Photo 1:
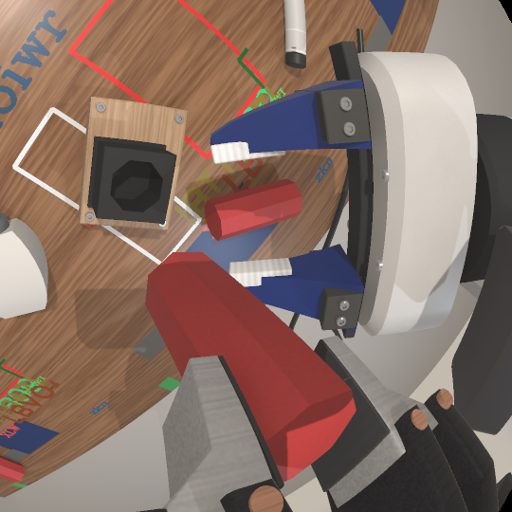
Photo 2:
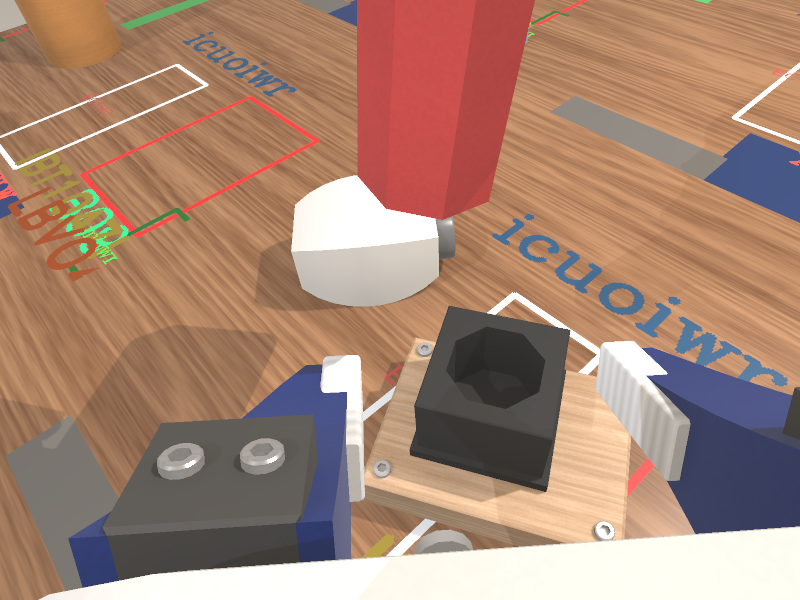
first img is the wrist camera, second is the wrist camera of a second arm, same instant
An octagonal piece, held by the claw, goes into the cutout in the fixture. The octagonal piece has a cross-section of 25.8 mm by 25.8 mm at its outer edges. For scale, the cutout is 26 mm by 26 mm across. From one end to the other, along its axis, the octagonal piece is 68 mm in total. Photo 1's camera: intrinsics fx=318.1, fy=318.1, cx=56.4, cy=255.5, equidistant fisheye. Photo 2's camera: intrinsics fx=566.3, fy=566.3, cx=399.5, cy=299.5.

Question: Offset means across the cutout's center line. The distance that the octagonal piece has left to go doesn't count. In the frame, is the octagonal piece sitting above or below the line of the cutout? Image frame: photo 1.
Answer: Below
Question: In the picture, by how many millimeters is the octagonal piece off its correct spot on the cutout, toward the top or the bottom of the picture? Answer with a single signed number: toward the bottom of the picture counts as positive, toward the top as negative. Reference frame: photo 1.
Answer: +17.0 mm
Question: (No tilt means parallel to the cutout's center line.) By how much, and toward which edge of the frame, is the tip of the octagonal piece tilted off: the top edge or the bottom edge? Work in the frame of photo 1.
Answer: 7° toward the bottom edge
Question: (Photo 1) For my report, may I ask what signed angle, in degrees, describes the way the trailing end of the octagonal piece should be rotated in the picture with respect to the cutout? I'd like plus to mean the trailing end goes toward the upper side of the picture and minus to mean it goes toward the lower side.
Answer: -7°
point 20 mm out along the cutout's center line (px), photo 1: (147, 198)
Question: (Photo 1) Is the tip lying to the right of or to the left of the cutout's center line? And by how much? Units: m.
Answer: 0.0025 m right
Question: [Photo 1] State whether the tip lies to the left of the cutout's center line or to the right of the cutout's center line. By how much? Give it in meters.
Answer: 0.0025 m right
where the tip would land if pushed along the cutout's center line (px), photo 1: (138, 219)
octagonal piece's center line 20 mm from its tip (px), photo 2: (438, 77)
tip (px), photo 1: (182, 288)
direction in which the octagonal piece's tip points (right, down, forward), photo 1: [0.00, -0.34, 0.94]
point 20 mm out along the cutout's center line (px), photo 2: (500, 320)
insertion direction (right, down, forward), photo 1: [0.00, -0.45, 0.89]
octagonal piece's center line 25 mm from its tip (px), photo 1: (214, 328)
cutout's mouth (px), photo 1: (136, 186)
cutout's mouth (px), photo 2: (495, 365)
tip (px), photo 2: (427, 171)
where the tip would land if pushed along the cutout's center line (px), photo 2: (434, 362)
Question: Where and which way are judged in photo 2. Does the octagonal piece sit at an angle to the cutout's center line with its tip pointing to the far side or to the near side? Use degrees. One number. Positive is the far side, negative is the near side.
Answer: 1
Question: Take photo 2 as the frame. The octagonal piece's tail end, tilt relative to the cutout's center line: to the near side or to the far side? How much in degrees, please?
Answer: 1° to the near side
